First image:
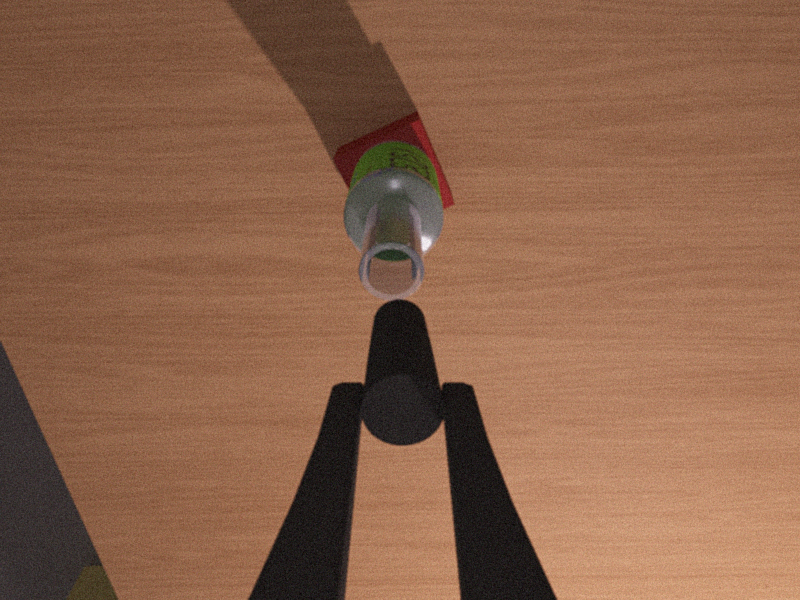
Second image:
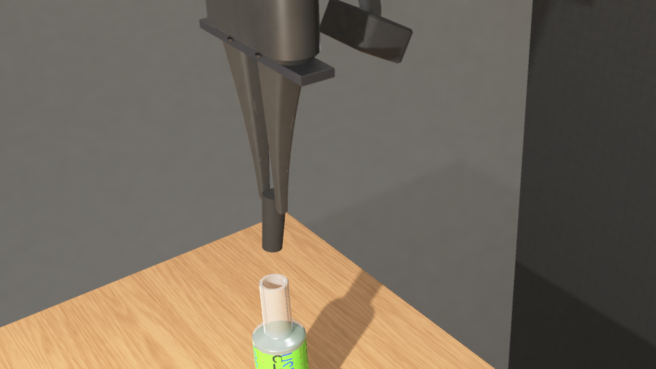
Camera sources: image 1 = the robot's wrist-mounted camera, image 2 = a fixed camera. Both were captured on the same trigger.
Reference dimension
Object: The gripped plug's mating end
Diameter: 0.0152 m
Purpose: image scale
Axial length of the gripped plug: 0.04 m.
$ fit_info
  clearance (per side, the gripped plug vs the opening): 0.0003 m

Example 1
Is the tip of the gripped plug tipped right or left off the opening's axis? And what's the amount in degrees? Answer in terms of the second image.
Left, 7°
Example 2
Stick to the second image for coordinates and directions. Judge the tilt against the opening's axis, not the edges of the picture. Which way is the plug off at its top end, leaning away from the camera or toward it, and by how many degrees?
Away from the camera, 2°
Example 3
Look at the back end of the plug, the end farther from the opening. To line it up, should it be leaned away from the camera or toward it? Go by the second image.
Toward it
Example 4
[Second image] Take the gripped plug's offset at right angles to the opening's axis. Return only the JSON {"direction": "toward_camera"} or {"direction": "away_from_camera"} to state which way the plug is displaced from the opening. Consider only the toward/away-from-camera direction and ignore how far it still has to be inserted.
{"direction": "toward_camera"}
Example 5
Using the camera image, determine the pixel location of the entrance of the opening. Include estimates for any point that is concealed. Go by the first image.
(391, 272)
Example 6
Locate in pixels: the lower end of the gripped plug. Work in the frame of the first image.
(399, 323)
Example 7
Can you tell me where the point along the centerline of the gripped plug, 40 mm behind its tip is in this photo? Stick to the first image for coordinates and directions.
(402, 409)
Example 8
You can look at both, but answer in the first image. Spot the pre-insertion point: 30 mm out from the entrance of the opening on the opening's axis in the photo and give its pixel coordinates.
(389, 323)
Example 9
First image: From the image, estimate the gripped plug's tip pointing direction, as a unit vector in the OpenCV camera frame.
[-0.02, -0.37, 0.93]
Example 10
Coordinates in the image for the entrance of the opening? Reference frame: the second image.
(273, 281)
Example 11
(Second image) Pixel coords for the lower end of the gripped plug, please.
(272, 247)
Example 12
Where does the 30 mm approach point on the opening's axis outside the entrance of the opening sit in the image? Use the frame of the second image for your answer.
(270, 245)
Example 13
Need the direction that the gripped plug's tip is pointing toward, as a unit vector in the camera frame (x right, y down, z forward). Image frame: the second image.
[-0.06, 0.89, 0.45]
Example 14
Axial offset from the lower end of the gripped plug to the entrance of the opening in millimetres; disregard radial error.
30.3 mm
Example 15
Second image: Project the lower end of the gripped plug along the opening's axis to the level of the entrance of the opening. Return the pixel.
(275, 283)
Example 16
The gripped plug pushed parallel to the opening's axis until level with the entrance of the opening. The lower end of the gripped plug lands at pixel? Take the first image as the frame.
(399, 271)
